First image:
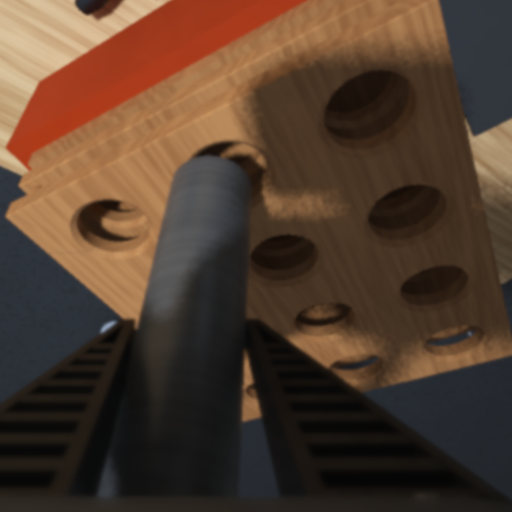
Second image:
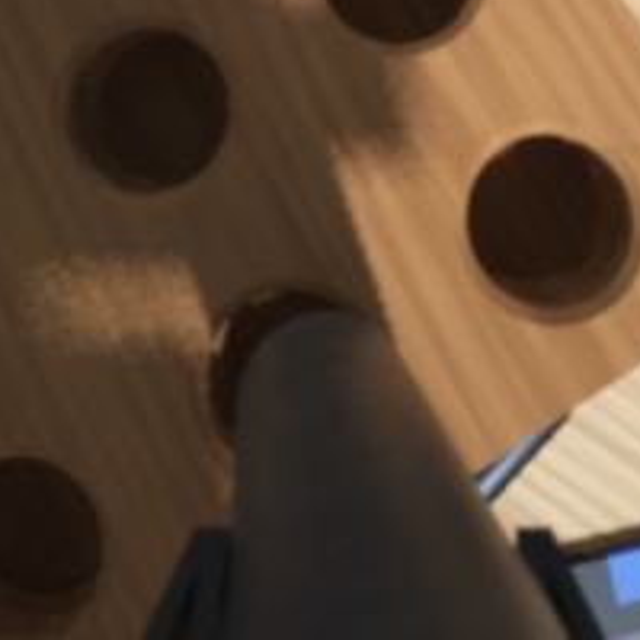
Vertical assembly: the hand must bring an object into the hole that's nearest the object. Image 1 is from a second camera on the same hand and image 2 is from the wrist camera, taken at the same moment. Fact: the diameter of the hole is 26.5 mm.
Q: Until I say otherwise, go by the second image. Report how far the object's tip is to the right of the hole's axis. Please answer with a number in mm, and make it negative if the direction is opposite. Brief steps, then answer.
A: Tip at (325, 405), hole at (289, 385)
Gap along the axis ≈ 6.0 mm
Pushed straight in, it lands at (327, 392)
Its miss has a component of 39.1 px to the right
Scale that way ≈ 6.64 px/mm
Offset = 39.1 / 6.64 = 5.9 mm
Answer: +5.9

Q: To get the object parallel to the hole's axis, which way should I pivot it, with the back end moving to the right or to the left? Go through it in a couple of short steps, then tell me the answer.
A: Tip at (325, 405)
50 mm back along its center line: (365, 568)
If it were straight, that would be at (303, 579)
The difference has a component of 59.7 px to the right
At about 10.68 px/mm, that's 59.7 / 10.68 = 5.6 mm
Its back end leans asin(5.6 / 50) = 6° that way, so its tip points to the left
Answer: left

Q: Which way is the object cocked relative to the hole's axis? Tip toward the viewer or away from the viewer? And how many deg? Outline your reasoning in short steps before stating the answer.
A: Tip at (325, 405)
50 mm back along its center line: (365, 568)
If it were straight, that would be at (303, 579)
The difference has a component of 22.5 px toward the viewer
At about 11.89 px/mm, that's 22.5 / 11.89 = 1.9 mm
Its back end leans asin(1.9 / 50) = 2° that way, so its tip points away from the viewer
Answer: away, 2°

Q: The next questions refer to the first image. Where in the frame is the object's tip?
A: (211, 189)

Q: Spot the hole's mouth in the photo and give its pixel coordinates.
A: (228, 179)

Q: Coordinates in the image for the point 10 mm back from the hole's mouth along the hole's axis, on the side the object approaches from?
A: (230, 199)

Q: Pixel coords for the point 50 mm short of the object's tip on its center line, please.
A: (192, 322)

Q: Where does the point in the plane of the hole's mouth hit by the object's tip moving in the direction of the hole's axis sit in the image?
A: (210, 177)

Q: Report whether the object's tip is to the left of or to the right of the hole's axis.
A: left

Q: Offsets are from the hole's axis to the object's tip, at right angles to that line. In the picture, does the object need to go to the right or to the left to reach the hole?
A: It needs to go to the right.
